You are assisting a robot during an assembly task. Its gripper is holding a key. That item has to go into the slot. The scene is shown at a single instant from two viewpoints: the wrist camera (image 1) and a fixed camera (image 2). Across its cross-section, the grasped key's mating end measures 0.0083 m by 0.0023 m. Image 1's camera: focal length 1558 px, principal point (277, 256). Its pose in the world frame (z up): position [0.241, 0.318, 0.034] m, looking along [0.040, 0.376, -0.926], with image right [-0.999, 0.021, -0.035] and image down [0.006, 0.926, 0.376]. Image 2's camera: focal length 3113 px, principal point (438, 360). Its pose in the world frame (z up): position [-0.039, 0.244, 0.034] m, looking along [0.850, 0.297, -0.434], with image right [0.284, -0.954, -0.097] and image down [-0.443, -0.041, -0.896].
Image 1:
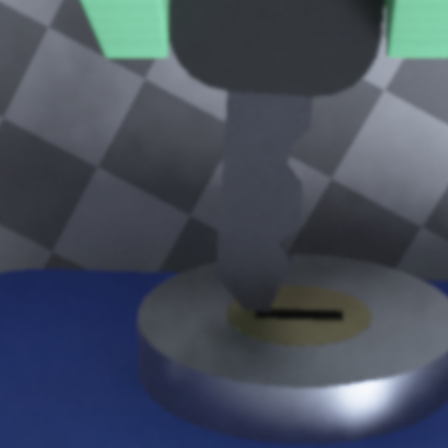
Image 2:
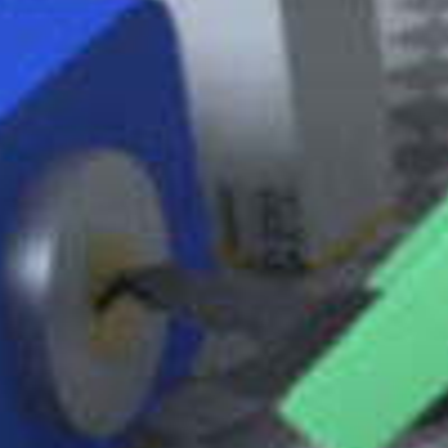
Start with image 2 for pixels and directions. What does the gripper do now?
Swing the key's tail end 12.1° up in the image and 3.4° toward the camera, pivoting on its tip. Roll it 2.0° clockwise, as seen from its tail end. Shift the key 0.2 cm down in the image and 0.4 cm toward the camera. Then guide it straight in.
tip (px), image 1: (256, 307)
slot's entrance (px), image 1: (299, 314)
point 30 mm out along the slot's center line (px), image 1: (306, 12)
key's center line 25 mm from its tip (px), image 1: (273, 51)
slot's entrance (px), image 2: (110, 294)
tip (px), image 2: (129, 281)
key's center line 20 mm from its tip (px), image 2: (293, 328)
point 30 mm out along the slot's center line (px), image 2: (364, 308)
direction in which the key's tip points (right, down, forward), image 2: [-0.93, -0.27, 0.26]
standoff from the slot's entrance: 0.0 cm
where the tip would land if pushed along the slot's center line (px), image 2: (125, 280)
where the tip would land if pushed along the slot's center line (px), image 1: (256, 312)
